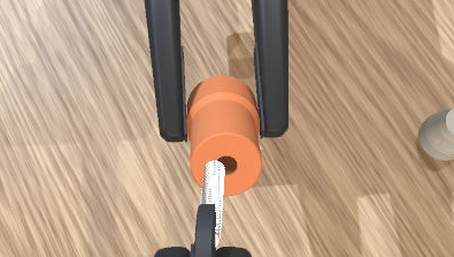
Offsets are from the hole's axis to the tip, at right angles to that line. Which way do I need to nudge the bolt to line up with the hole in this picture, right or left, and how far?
Right, 2.9 mm
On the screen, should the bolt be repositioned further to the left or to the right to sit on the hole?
It should be repositioned further to the right.
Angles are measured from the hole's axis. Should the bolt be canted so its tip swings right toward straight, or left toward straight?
Left
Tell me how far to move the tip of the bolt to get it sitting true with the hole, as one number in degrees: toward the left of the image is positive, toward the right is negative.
4°
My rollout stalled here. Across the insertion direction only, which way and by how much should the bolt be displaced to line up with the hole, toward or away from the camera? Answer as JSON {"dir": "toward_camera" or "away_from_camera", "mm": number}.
{"dir": "away_from_camera", "mm": 1.9}
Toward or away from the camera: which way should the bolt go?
Away from the camera
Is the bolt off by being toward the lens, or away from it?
Toward the lens, 1.9 mm.
